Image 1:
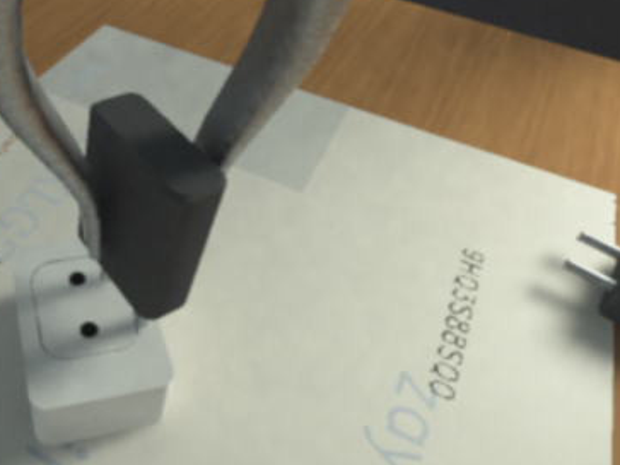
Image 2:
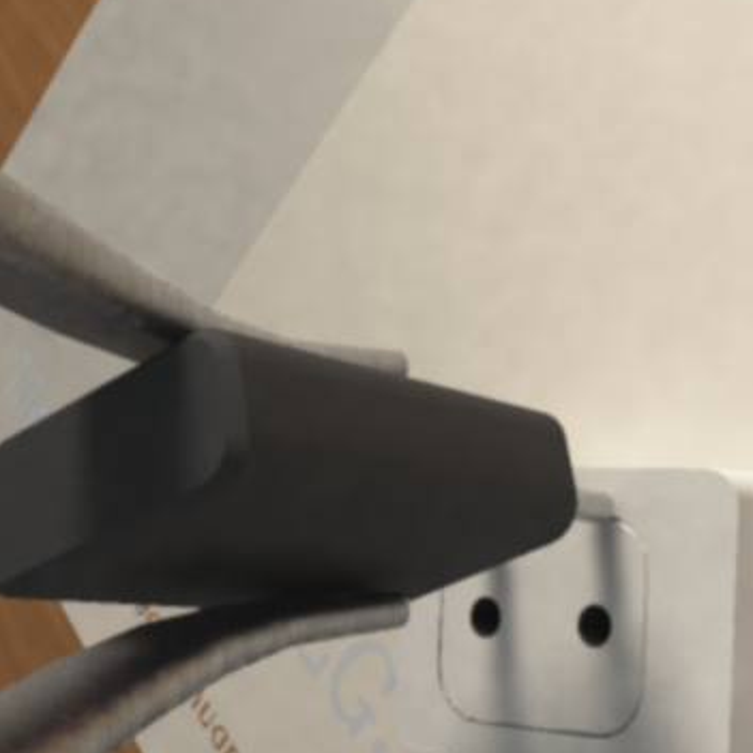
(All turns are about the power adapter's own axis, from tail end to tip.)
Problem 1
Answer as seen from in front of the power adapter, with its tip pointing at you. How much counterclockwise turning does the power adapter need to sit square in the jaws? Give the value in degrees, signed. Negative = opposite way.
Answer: 20
